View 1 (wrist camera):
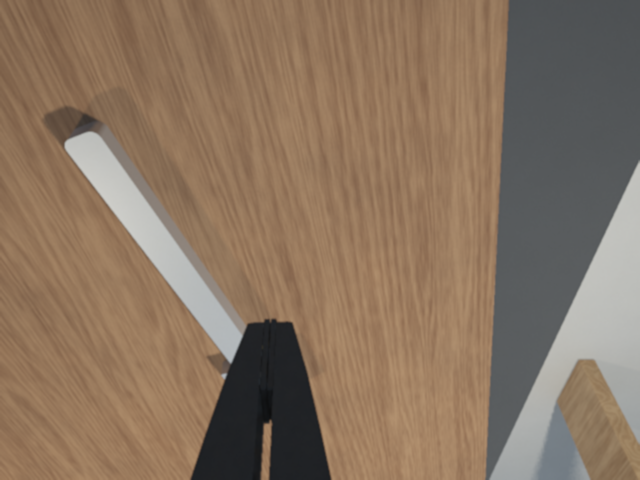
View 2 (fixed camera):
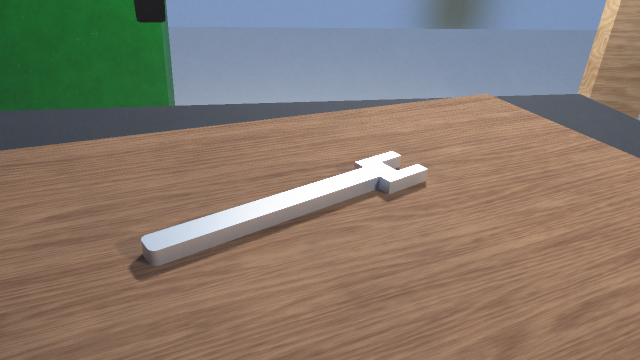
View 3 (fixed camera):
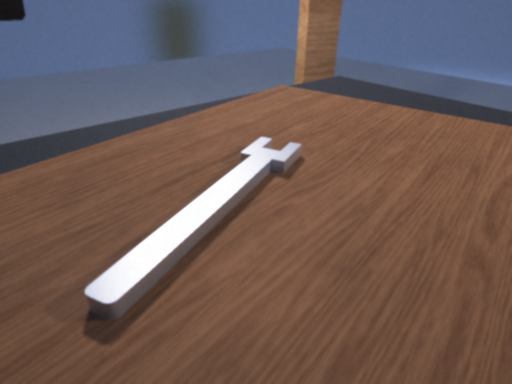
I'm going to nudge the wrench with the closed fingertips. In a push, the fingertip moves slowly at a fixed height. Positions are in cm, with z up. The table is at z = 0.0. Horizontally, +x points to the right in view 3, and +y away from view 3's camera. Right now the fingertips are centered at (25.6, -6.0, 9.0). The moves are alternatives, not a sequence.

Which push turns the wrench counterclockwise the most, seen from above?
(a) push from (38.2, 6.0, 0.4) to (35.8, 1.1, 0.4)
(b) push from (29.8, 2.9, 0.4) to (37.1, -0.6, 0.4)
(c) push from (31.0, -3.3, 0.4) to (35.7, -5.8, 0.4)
(c)

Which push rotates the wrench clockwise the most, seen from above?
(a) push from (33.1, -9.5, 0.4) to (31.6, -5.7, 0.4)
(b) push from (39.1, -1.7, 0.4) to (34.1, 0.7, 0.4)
(a)

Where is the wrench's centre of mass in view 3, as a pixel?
(228, 192)

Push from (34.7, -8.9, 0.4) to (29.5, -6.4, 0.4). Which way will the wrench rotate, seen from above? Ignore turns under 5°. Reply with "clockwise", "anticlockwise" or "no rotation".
clockwise

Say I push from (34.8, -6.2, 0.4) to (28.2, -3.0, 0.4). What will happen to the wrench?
It slides, and turns clockwise by about 40° (seen from above).

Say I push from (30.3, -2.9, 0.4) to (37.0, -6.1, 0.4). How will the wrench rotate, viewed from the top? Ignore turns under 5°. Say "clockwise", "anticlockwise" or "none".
anticlockwise
